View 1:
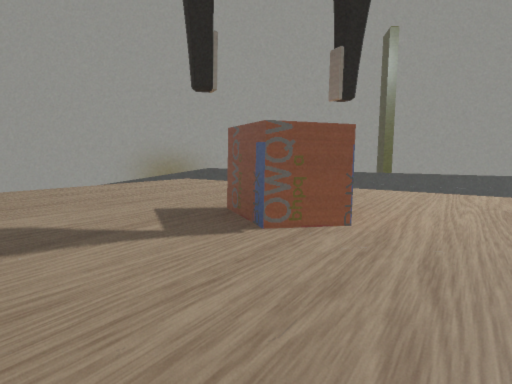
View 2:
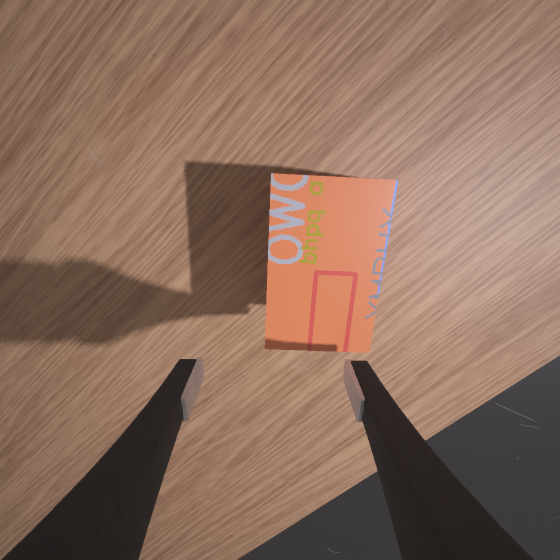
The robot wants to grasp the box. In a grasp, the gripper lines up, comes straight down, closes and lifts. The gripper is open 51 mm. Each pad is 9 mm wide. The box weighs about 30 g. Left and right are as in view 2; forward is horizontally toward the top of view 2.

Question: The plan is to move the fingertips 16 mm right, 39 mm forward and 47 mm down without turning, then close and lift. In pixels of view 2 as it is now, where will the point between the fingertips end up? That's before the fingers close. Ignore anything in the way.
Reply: [309, 236]

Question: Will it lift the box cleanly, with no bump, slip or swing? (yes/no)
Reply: yes
